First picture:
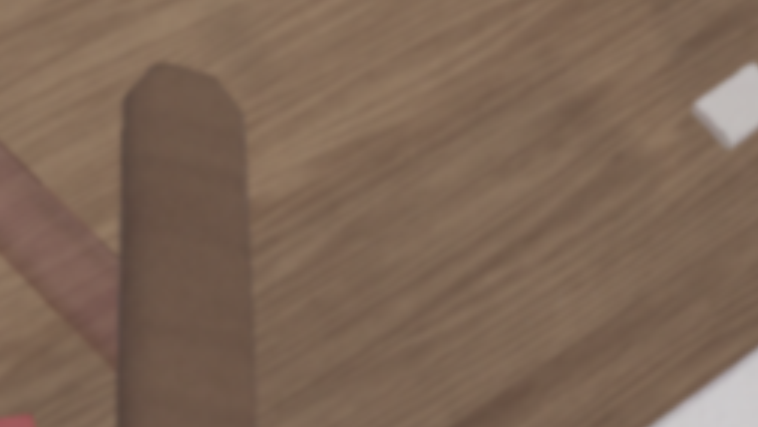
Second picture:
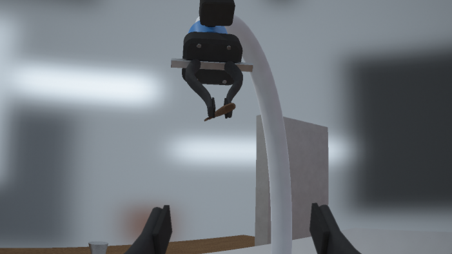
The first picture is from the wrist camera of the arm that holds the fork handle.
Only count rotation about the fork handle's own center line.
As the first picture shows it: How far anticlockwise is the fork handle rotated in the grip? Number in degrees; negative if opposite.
-24
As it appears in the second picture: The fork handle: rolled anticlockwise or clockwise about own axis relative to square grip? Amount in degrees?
anticlockwise, 24°
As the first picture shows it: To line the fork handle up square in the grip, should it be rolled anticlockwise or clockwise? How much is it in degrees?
anticlockwise, 24°
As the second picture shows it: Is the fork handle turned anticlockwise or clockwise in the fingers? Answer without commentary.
anticlockwise
